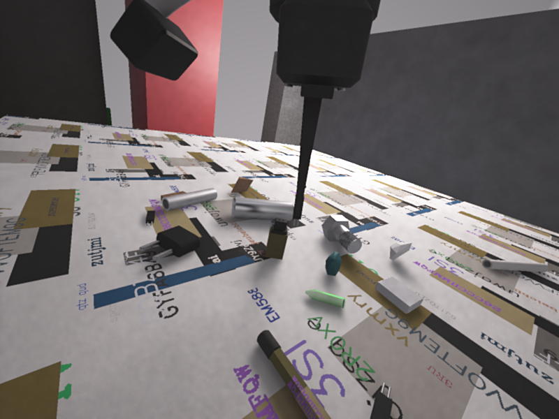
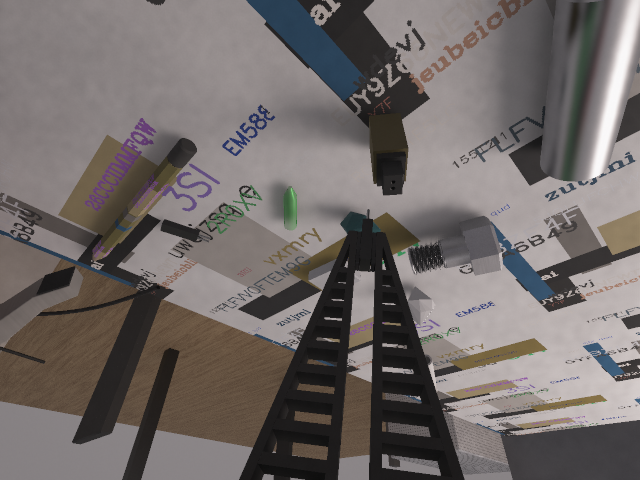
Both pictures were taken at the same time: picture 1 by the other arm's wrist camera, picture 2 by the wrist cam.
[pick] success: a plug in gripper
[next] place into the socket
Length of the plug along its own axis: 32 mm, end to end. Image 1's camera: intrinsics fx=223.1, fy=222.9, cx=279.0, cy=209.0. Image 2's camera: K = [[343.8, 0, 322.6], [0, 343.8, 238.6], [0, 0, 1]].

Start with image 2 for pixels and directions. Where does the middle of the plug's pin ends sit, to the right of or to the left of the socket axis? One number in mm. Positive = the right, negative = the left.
-12.3

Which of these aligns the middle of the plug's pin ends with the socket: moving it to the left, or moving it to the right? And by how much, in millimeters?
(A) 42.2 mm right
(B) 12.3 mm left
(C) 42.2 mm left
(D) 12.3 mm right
D

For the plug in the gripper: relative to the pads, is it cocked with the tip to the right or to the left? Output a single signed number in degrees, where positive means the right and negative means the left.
0

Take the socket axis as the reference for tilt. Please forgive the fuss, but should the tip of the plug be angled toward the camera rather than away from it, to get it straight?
Yes

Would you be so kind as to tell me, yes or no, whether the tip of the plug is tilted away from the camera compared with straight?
Yes

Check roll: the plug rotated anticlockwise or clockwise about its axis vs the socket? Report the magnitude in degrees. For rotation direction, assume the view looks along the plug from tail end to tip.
Hard to tell from this view: probably between 20 degrees clockwise and 8 degrees anticlockwise. A closer look or another angle would help.

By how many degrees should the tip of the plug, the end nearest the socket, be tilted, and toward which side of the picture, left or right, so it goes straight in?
5° to the left

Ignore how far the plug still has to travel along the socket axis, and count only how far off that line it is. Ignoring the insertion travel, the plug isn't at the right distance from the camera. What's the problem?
It's too far from the camera.

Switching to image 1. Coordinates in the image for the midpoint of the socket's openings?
(281, 220)

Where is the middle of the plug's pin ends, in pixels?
(295, 225)

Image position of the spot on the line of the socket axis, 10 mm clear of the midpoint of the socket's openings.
(283, 211)

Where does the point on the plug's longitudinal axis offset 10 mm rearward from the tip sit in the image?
(296, 216)

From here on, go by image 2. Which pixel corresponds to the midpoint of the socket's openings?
(393, 185)

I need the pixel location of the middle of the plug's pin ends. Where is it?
(368, 213)

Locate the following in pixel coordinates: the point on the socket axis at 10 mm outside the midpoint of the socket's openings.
(395, 201)

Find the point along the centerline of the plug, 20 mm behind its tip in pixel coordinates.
(366, 243)

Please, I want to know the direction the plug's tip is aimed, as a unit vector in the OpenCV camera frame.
[0.13, -0.69, 0.71]

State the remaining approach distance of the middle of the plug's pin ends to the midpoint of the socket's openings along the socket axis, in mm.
2.4 mm

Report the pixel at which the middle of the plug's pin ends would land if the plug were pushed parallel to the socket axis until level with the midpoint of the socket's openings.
(367, 209)

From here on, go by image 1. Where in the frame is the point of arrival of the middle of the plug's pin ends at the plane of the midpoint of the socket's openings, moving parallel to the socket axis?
(295, 227)

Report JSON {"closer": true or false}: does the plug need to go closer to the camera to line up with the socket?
{"closer": false}

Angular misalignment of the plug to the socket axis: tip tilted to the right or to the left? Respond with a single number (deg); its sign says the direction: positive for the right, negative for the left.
+5

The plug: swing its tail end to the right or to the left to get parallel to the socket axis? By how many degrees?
Right, 5 degrees
